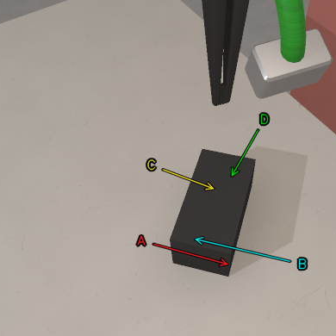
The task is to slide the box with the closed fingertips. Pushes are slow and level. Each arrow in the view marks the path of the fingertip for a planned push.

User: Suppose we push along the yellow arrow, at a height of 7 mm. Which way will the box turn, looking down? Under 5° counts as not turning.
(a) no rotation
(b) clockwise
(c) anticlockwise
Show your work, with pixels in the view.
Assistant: The push goes from (162, 169) to (213, 188).
In the view, it goes mostly right.
The center of mass is at (214, 210). Projected to the push's height, it's at (214, 218).
The push's line passes above the center of mass.
Pushing right, above the center of mass, turns it clockwise.
Answer: b
